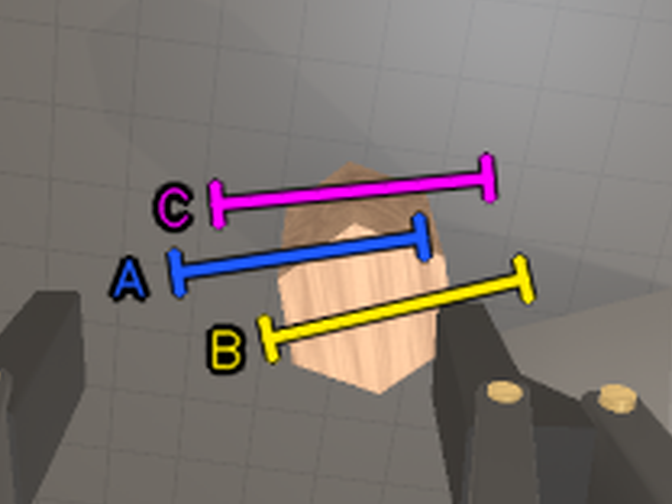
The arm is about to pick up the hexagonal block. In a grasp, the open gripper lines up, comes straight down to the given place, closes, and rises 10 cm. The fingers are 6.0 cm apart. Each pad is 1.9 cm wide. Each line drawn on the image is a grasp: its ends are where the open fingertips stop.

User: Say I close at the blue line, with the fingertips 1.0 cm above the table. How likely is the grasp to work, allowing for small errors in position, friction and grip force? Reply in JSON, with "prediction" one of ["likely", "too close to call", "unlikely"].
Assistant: {"prediction": "unlikely"}
